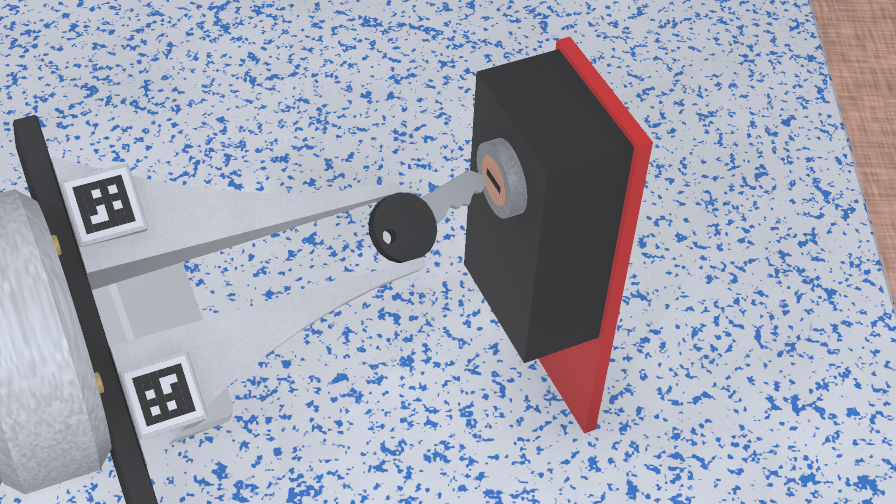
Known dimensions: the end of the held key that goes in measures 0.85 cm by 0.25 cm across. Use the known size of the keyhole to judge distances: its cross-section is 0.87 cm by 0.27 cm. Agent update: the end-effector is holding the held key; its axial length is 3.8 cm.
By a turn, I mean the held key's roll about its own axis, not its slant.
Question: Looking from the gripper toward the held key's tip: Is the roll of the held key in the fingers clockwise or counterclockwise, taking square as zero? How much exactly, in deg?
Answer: 6 degrees clockwise
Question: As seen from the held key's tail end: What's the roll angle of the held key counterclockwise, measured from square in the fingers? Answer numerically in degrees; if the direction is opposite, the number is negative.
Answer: -6
